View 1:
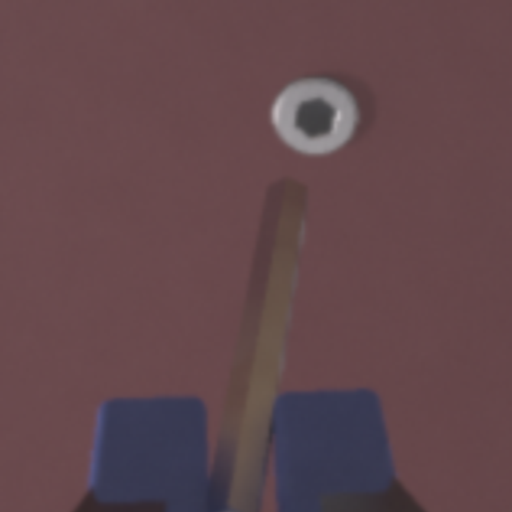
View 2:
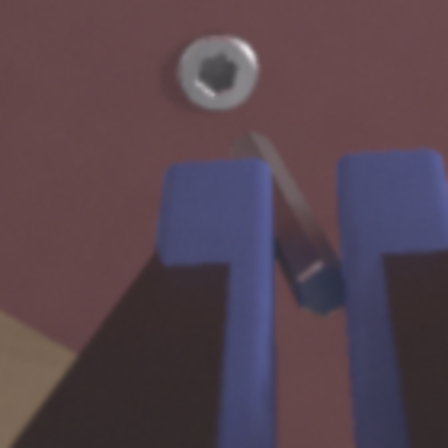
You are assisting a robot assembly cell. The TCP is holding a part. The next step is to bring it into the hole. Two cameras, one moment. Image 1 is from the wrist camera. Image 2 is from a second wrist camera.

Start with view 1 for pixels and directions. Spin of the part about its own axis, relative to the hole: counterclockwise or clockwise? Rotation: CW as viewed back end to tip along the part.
counterclockwise
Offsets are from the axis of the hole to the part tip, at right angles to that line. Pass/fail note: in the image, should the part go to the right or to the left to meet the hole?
To the right
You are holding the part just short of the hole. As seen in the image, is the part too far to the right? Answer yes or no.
No
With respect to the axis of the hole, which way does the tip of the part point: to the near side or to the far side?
near side
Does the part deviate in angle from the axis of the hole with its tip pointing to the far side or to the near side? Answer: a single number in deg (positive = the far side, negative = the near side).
-8
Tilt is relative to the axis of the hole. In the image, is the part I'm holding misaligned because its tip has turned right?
Yes
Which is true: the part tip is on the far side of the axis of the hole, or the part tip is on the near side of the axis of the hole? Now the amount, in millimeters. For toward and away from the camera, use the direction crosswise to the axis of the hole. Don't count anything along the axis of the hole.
1.0 mm to the near side
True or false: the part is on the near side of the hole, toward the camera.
True
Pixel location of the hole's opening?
[315, 118]
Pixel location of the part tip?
[288, 194]
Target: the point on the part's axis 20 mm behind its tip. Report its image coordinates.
[261, 345]
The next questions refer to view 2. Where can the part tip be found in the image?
[250, 151]
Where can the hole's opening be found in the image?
[217, 74]
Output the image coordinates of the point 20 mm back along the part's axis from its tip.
[282, 213]
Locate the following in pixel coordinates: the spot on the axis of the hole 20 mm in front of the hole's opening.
[223, 149]
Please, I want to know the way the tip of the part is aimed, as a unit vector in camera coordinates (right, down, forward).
[-0.15, -0.04, 0.99]
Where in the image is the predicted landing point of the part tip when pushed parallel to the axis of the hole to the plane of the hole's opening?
[242, 83]
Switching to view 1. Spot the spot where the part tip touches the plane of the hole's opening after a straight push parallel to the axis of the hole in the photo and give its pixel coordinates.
[290, 108]
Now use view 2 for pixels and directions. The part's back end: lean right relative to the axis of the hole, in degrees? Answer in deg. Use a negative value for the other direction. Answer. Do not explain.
5
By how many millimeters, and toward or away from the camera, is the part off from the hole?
1.2 mm away from the camera.
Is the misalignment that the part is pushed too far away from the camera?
Yes
